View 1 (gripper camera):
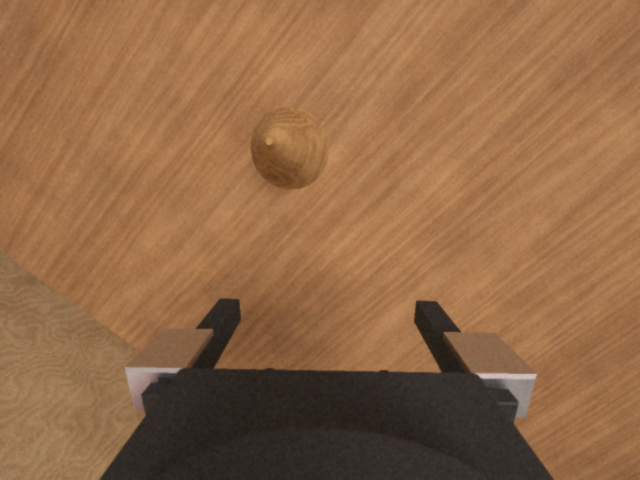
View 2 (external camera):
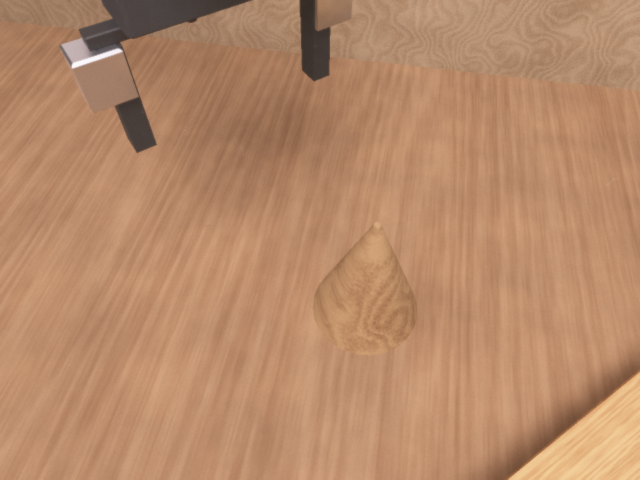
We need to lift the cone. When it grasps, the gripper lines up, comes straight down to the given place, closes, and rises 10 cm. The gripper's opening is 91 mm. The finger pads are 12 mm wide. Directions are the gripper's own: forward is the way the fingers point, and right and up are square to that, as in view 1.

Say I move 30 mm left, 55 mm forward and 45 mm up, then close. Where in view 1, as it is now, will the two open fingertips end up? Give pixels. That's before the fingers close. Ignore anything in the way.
[216, 207] and [350, 207]

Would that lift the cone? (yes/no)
no

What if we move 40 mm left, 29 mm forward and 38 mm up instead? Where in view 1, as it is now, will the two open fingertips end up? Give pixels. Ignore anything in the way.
[184, 226] and [337, 226]

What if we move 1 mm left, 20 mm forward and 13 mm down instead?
[250, 311] and [401, 313]

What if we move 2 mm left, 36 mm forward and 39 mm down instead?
[257, 333] and [389, 335]

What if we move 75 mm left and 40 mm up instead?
[83, 235] and [266, 236]

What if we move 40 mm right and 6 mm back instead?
[315, 315] and [499, 317]

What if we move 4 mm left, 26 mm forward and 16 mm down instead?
[249, 310] and [393, 312]

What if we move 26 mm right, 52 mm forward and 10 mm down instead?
[300, 285] and [427, 286]

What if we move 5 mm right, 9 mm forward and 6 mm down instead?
[254, 310] and [417, 311]
